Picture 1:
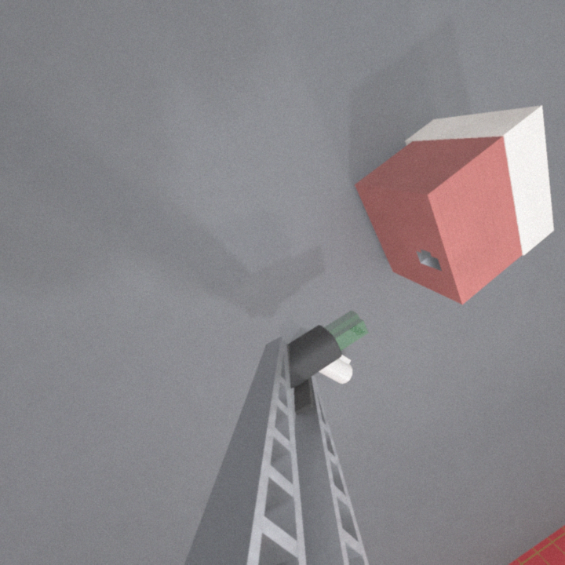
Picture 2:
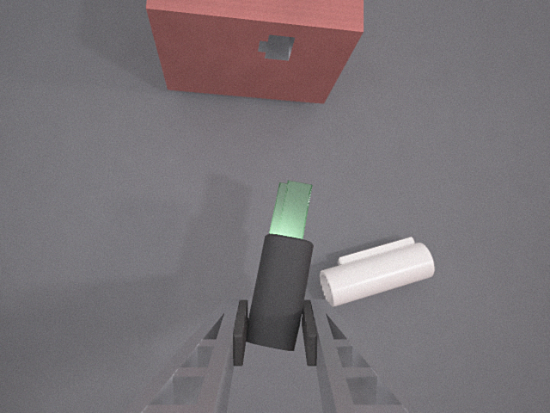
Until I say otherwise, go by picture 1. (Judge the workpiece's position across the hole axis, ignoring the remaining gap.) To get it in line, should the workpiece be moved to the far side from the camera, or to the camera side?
To the camera side, 9.6 mm.

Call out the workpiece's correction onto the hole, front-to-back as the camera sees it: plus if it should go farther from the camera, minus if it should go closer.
-9.6 mm

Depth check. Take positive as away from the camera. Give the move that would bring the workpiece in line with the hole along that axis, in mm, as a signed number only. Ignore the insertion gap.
-9.6

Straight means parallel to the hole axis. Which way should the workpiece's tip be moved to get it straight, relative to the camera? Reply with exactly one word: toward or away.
toward

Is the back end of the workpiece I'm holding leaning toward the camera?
Yes.

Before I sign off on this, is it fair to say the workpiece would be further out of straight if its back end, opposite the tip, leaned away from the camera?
No

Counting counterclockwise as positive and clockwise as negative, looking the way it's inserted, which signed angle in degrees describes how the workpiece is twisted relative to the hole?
7°

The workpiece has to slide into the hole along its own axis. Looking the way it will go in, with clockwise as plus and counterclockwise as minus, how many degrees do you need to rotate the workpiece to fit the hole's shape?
+7°

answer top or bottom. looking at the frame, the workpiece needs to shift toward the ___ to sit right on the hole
top

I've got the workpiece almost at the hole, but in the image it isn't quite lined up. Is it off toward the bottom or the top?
bottom

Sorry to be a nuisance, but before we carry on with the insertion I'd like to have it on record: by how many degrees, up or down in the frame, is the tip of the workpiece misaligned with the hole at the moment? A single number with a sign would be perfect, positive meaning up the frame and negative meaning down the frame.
-6°

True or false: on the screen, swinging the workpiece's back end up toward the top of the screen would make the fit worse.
True
